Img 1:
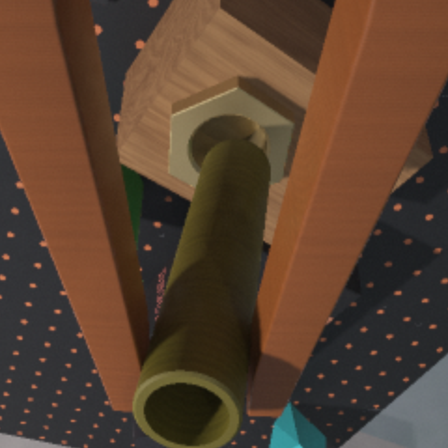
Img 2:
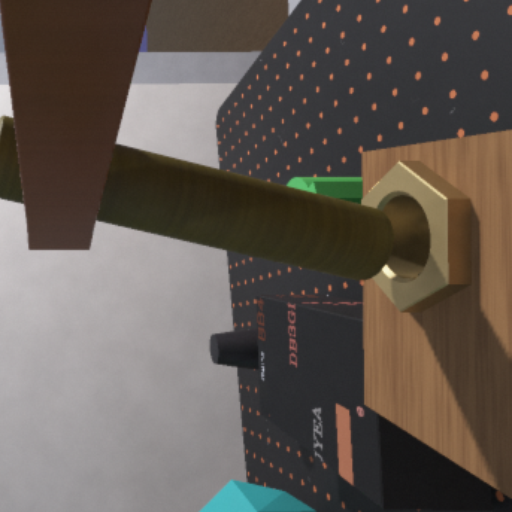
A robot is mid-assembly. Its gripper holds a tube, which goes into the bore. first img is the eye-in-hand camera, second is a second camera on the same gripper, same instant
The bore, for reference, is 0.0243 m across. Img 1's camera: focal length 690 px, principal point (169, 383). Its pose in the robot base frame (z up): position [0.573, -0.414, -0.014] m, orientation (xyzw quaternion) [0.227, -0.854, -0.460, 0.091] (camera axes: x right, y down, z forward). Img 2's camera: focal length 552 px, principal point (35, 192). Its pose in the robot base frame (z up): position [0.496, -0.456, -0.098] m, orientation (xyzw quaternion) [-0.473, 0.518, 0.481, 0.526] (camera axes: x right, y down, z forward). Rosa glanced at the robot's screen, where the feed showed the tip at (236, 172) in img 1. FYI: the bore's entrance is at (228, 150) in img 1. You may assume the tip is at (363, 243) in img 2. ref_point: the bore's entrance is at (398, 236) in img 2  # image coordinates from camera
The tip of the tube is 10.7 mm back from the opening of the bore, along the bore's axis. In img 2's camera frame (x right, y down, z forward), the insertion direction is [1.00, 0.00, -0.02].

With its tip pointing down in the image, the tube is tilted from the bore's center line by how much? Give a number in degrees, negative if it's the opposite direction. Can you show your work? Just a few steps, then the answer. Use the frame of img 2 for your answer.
Tip at (363, 243)
50 mm back along its center line: (204, 205)
If it were straight, that would be at (190, 243)
The difference has a component of 37.4 px up in the image
At about 3.51 px/mm, that's 37.4 / 3.51 = 10.7 mm
Its rear end leans asin(10.7 / 50) = 12° that way, so its tip points down in the image
Answer: 12
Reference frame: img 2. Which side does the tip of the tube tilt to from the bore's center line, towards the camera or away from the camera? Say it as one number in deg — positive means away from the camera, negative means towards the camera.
10
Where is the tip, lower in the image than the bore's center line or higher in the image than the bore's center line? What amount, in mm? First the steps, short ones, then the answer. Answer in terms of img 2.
Tip at (363, 243), bore at (398, 236)
Gap along the axis ≈ 10.7 mm
Pushed straight in, it lands at (401, 243)
Its miss has a component of 7.3 px down in the image
Scale that way ≈ 3.45 px/mm
Offset = 7.3 / 3.45 = 2.1 mm
Answer: Lower, 2.1 mm
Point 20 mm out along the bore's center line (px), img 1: (228, 192)
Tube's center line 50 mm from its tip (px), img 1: (219, 255)
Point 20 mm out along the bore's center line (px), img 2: (329, 236)
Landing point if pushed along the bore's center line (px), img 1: (236, 151)
